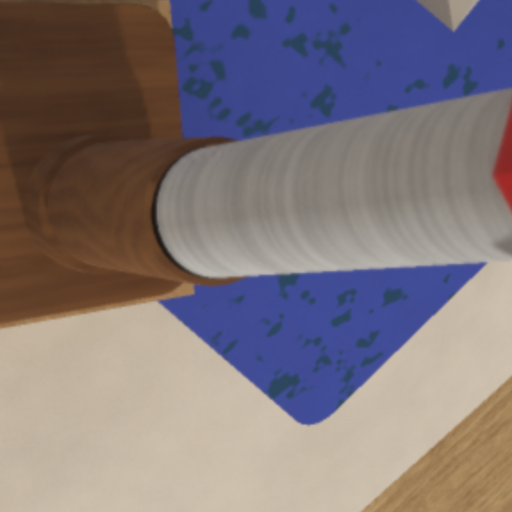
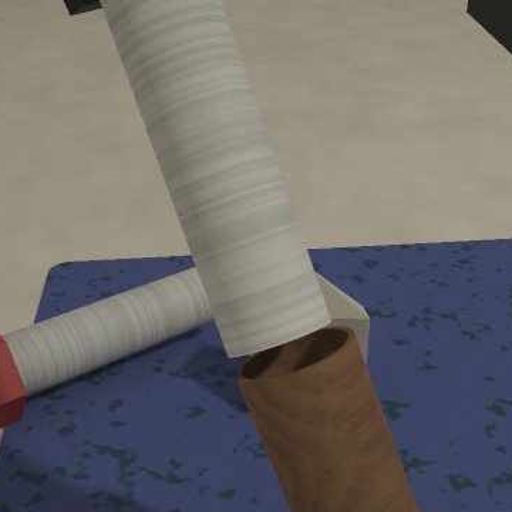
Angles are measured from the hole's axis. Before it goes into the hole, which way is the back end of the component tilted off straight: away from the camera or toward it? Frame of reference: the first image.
The back end is tilted 6° away from the camera.
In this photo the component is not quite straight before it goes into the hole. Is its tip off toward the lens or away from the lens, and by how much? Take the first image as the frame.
Toward the lens, 6°
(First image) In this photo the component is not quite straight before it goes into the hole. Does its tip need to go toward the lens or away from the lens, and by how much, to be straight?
Away from the lens, 6°
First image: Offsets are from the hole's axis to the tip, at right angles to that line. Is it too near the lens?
Yes
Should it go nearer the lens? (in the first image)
No
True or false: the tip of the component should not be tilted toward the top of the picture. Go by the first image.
False
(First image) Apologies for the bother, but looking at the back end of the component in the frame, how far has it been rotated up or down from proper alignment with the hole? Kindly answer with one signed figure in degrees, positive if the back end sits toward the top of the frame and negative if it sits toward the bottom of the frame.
+6°
